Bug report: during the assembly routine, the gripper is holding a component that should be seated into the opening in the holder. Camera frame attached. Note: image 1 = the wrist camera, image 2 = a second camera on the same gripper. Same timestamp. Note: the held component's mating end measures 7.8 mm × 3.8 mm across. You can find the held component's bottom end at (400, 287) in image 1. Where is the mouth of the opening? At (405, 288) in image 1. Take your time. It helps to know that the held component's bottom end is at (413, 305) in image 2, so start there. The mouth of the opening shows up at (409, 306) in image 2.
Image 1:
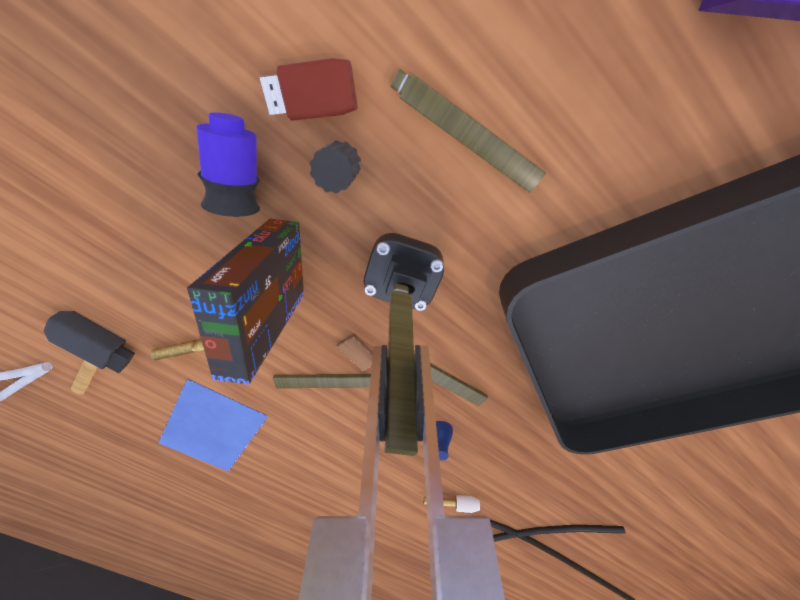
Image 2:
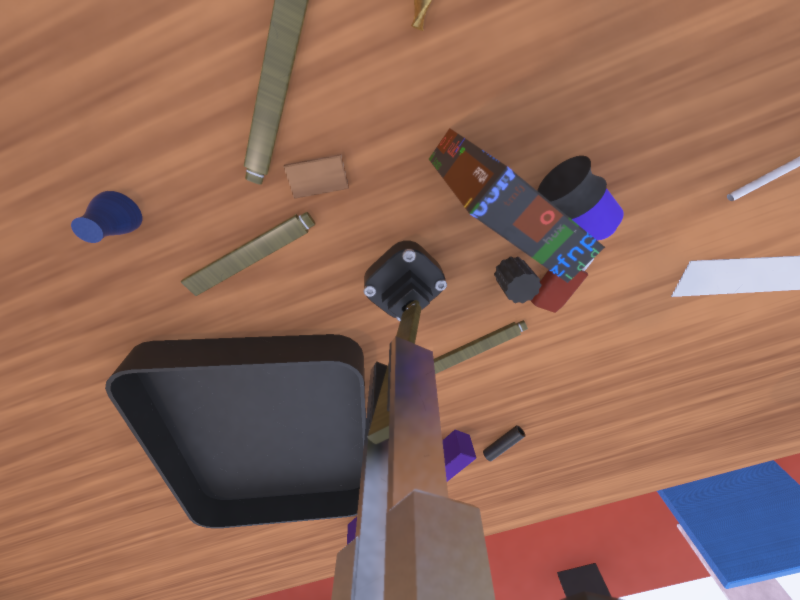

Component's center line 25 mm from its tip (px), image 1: (400, 326)
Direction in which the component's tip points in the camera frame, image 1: [0.00, -0.72, 0.69]
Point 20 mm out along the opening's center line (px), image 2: (414, 331)
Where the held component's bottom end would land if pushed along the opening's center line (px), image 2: (413, 304)
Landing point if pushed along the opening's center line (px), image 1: (400, 286)
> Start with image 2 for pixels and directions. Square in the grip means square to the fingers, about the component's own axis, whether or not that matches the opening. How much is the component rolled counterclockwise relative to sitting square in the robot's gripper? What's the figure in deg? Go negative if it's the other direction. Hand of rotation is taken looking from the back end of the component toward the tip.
-18
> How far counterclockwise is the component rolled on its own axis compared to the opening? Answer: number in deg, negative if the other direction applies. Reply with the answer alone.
-1
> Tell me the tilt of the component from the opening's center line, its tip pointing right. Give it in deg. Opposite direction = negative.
14
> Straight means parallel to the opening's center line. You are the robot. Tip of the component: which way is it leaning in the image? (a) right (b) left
a
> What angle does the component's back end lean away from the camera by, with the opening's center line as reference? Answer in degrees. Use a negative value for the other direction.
-6
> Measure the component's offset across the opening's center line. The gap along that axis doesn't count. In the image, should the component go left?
Yes
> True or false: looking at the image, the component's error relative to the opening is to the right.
True
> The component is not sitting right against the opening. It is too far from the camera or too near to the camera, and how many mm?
Too near to the camera, by 1 mm.
